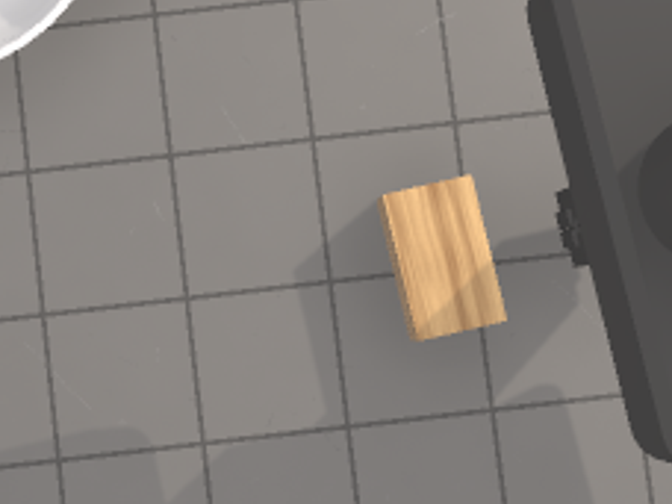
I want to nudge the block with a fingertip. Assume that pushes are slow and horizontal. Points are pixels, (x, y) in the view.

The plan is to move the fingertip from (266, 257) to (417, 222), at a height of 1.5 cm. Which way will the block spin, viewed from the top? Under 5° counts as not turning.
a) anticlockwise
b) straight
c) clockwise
c
